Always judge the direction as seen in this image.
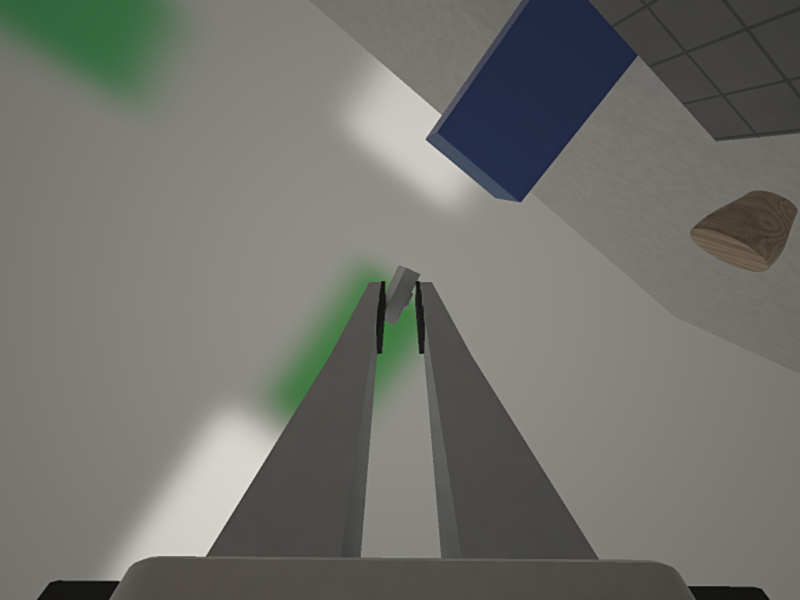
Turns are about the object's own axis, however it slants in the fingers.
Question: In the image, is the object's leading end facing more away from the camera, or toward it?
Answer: Away
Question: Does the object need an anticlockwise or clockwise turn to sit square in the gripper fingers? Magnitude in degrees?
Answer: Anticlockwise, 27°
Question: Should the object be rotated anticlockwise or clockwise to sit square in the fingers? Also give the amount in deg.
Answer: Anticlockwise, 27°
